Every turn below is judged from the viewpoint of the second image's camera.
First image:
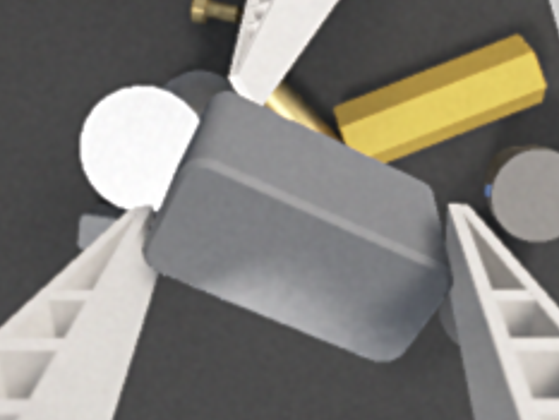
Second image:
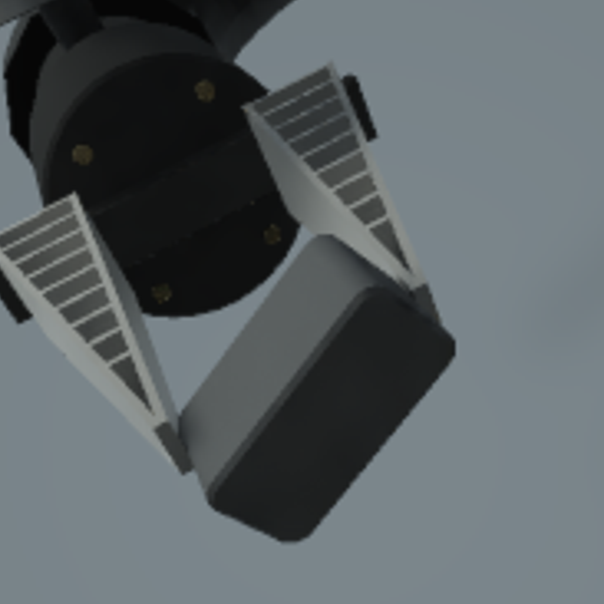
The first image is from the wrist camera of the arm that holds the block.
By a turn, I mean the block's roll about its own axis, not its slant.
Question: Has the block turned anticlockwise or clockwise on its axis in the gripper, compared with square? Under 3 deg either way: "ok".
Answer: Anticlockwise

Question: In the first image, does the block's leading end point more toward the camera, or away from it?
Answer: Away

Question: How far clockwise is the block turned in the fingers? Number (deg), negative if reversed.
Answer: -28.1

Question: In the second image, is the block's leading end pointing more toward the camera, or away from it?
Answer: Toward
